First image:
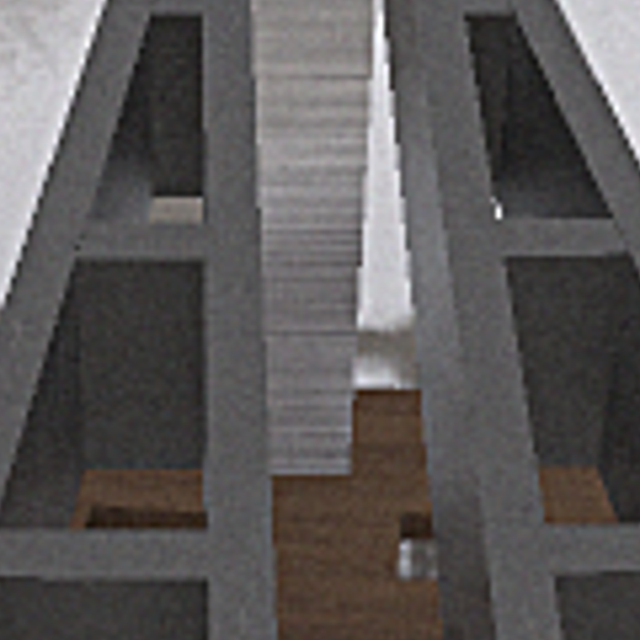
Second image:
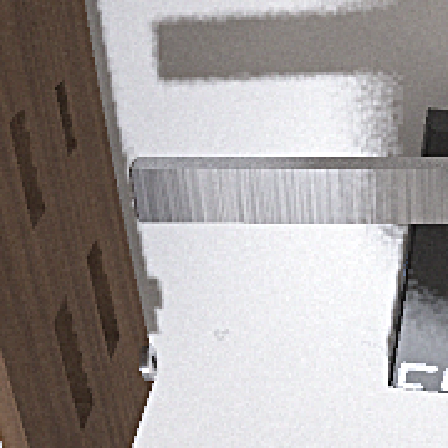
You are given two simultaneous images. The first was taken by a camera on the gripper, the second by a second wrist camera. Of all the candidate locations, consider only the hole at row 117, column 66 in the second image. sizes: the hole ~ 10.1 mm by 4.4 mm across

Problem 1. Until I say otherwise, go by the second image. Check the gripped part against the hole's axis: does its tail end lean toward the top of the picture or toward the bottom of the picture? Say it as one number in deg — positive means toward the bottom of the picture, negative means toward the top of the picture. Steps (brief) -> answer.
Leading end at [134, 190]
30 mm back along its center line: [345, 190]
If it were straight, that would be at [345, 171]
The difference has a component of 18.6 px toward the bottom of the picture
At about 7.27 px/mm, that's 18.6 / 7.27 = 2.6 mm
Its tail end leans asin(2.6 / 30) = 5° that way, so its leading end points toward the top of the picture
=> 5
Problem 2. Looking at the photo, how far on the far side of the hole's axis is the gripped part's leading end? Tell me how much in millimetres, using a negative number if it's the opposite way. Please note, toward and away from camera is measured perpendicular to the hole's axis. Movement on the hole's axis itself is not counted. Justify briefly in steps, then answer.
The second image: leading end at [134, 190], hole at [66, 117]
The first image: leading end at [289, 465], hole at [148, 527]
Let g be the gap along the axis, d the offset away from the second image's camera, and s the offset downward in the second image
s ≈ 11.0 mm
In the second image it looks 8.6 mm out along the axis: 0.95 g + 0.3 d - 0.01 s = 8.6
In the first image it looks 11.2 mm across the axis (right is positive): 0.56 d + 0.83 s = 11.2
Solving: g = 8.0 mm, d = 3.7 mm
=> 3.7
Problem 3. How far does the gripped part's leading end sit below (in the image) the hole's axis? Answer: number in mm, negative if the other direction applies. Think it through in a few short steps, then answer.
Leading end at [134, 190], hole at [66, 117]
Gap along the axis ≈ 7.9 mm
Pushed straight in, it lands at [81, 195]
Its miss has a component of 78.6 px toward the bottom of the picture
Scale that way ≈ 7.15 px/mm
Offset = 78.6 / 7.15 = 11.0 mm
=> 11.0
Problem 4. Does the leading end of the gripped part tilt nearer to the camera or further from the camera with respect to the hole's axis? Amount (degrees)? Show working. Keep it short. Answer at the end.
If it were straight, the gripped part would be seen about 75° from end-on
It's seen about 75° from end-on
Its tail end leans 75 - 75 = 0°
=> 0°
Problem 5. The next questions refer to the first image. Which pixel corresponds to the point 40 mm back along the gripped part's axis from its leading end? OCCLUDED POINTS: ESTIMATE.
[305, 47]
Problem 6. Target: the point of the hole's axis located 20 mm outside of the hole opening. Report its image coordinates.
[128, 336]
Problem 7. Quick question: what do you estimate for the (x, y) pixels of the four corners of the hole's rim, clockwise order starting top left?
[91, 504], [215, 513], [207, 551], [80, 542]
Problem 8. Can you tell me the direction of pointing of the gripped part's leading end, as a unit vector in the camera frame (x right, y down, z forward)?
[0.00, 0.84, 0.55]
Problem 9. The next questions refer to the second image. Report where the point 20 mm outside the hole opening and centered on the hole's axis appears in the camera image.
[205, 103]
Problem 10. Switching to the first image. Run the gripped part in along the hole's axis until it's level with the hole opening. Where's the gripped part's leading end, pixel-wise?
[293, 538]
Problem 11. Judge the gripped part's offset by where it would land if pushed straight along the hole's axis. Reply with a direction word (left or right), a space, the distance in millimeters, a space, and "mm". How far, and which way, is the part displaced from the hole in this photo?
right 11.3 mm
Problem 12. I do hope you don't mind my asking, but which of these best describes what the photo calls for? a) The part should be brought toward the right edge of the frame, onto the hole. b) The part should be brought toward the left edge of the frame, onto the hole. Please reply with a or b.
b
